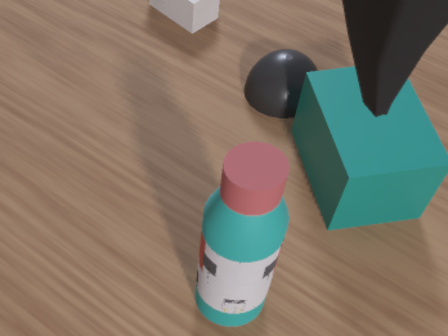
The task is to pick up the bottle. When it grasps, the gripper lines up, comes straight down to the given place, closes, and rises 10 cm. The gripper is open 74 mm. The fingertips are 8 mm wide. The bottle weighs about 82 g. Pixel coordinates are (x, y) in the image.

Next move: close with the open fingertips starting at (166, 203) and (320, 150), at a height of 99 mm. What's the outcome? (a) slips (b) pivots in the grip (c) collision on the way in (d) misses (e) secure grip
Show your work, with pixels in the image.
Way in: clear.
The fingers overlap it by 5 mm from their tips.
Width at the pads: 27 mm
Once gripped, the pads press on it head-on.
Weight: about 82 g
Center of mass: (239, 248), 2 mm horizontally from the middle of where it's gripped
The pads can hold that.
Answer: e
